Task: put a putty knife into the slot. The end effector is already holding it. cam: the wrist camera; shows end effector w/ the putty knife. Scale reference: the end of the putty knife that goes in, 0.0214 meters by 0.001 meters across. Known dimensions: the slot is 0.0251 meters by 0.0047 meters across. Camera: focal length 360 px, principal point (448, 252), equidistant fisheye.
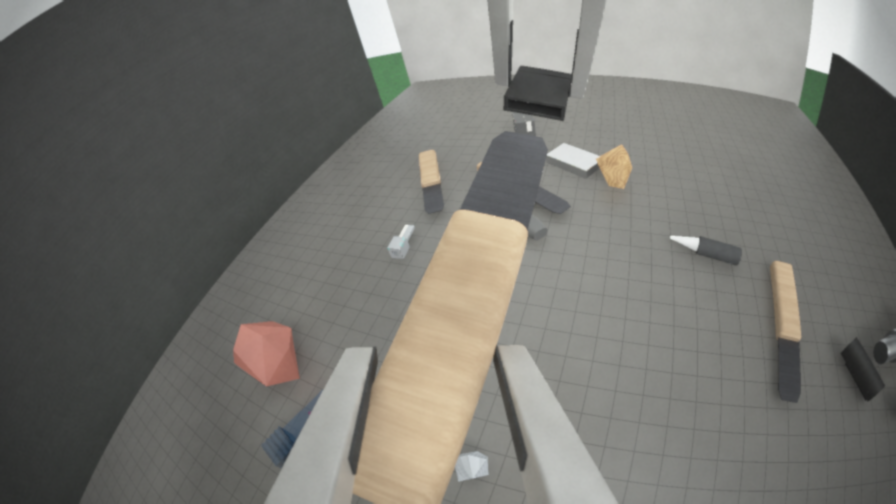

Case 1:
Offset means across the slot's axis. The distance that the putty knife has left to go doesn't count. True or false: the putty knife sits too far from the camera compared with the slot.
False
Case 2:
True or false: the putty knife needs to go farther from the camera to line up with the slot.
True
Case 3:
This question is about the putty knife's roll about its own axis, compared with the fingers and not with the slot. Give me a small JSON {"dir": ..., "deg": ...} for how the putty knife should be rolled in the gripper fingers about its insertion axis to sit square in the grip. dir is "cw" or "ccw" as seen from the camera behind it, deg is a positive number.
{"dir": "cw", "deg": 5}
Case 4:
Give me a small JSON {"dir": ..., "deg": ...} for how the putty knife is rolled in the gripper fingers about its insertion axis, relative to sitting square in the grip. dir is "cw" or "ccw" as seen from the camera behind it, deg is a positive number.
{"dir": "ccw", "deg": 5}
